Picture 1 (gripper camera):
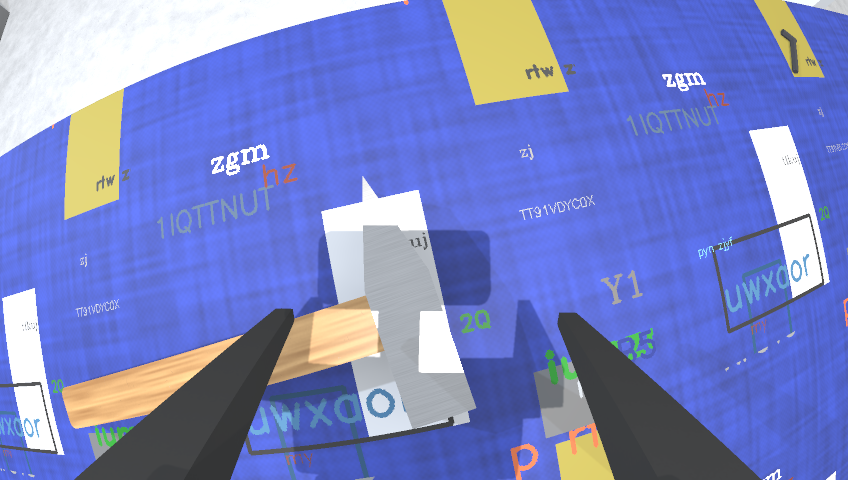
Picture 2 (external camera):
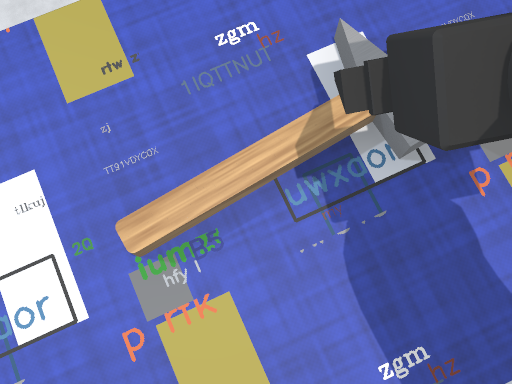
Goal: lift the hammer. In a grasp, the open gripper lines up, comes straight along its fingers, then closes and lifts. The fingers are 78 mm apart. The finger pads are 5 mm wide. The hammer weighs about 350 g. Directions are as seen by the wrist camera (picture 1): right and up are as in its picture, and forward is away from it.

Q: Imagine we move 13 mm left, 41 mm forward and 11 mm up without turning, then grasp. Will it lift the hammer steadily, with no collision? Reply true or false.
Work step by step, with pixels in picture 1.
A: Open fingertips: (293, 268) and (493, 271)
Their height above the table: 10 mm
Way in: clear.
The fingers overlap it by 17 mm from their tips.
Width at the pads: 26 mm
Once gripped, the pads press on it about 10° from head-on.
Weight: about 350 g
Center of mass: (384, 327)
The pads can hold that.
Answer: true

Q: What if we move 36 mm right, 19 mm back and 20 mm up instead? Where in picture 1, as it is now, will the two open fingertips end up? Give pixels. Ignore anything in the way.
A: (413, 248) and (697, 251)

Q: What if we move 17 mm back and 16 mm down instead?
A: (278, 385) and (573, 389)

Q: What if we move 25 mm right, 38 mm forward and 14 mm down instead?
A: (389, 333) and (586, 332)
